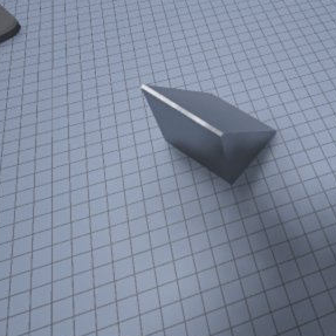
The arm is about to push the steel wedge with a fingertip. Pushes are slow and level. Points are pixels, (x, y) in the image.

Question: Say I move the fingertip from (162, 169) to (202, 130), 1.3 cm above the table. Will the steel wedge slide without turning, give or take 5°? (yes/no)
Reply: no
